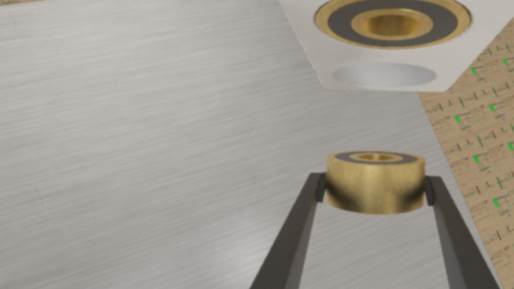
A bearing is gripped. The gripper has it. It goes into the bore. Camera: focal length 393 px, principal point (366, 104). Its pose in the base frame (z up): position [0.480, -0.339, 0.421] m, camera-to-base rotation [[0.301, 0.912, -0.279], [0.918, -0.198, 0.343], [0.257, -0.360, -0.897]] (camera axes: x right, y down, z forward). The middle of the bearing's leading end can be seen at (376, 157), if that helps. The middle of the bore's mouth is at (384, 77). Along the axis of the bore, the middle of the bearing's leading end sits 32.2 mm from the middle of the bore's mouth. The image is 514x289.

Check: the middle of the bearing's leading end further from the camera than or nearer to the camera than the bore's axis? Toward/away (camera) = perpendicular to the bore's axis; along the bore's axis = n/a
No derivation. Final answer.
further

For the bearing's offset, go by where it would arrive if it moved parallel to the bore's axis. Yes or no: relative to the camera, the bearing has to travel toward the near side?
Yes

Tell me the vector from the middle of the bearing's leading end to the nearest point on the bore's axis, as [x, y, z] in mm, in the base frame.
[1.8, -0.6, 9.5]

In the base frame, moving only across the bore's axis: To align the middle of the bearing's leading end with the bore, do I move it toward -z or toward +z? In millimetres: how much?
9 mm +z

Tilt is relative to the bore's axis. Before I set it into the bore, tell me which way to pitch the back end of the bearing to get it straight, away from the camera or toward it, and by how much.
Toward the camera by 12°

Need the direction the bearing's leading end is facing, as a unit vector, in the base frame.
[-0.90, 0.22, 0.39]

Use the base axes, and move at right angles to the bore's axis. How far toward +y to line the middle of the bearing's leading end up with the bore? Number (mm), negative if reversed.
-1
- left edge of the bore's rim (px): (333, 76)
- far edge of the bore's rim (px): (383, 88)
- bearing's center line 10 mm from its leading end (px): (375, 180)
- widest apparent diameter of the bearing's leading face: 99 px
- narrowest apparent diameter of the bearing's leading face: 16 px
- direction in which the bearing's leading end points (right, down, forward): [0.03, -1.00, -0.02]
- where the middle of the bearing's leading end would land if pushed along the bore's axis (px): (377, 82)
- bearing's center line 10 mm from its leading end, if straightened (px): (375, 181)
